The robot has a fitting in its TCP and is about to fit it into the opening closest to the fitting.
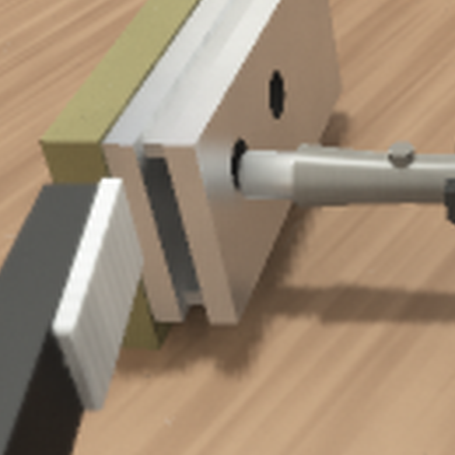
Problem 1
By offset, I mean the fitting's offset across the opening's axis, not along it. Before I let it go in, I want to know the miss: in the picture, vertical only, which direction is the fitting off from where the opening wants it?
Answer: Down

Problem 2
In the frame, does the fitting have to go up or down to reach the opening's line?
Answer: It has to go up in the frame.

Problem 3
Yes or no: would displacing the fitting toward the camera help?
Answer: Yes

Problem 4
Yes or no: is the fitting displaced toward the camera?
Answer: No
